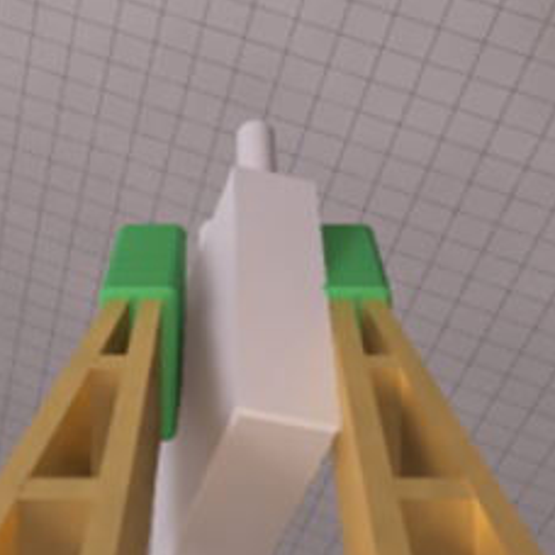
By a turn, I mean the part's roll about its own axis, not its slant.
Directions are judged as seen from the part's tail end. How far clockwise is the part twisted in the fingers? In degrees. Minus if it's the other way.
17
